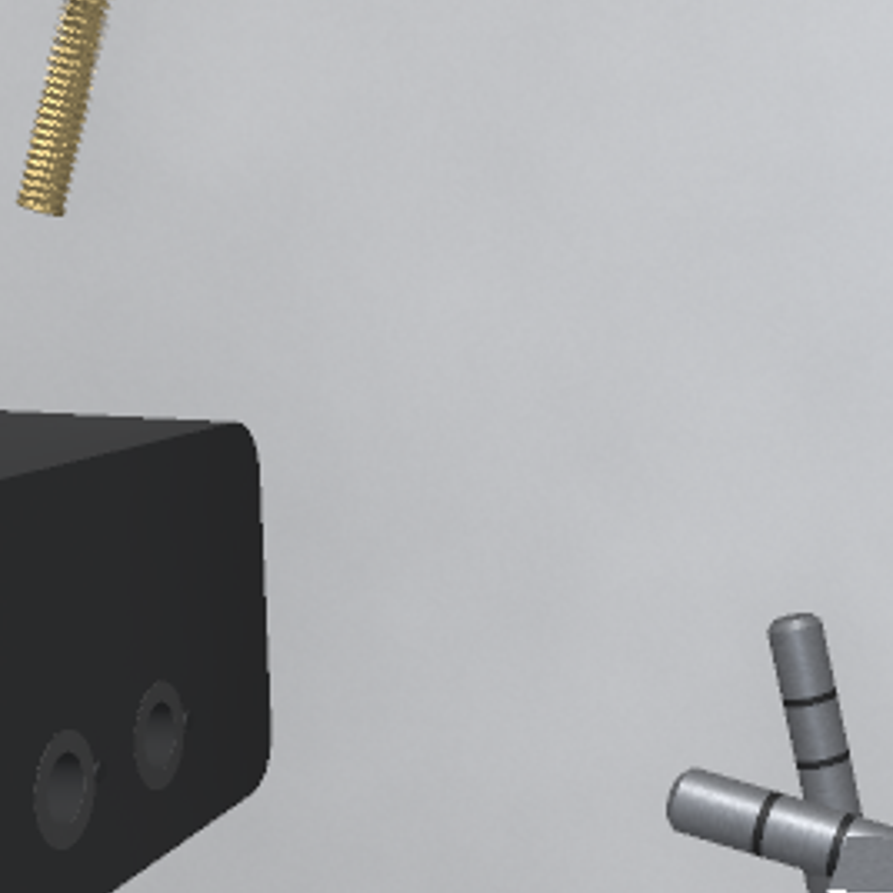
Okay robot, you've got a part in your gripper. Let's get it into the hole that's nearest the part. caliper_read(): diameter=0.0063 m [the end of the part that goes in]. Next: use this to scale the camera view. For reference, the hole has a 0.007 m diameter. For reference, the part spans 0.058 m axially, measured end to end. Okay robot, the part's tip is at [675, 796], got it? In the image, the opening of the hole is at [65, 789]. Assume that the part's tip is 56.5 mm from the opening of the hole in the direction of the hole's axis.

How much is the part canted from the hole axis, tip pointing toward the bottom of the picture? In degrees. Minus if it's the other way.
-14
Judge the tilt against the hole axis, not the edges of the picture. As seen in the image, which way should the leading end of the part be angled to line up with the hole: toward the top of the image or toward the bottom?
bottom
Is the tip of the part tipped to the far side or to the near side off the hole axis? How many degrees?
far side, 7°
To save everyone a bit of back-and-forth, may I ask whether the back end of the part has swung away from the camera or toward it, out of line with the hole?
Toward
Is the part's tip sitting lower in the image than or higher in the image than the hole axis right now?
higher
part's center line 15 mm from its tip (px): [823, 840]
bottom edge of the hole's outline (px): [62, 826]
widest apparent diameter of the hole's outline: 75 px
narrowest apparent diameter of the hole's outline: 36 px
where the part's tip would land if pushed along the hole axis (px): [68, 771]
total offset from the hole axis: 1.7 mm
